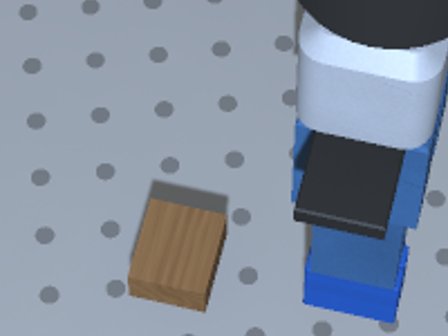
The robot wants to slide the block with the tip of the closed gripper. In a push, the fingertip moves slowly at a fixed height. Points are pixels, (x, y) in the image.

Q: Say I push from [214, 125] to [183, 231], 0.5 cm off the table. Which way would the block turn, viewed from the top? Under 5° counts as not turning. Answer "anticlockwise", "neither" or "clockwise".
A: neither

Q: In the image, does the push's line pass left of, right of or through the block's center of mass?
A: Through it

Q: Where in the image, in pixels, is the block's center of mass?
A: [178, 255]

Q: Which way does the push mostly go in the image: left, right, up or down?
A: down
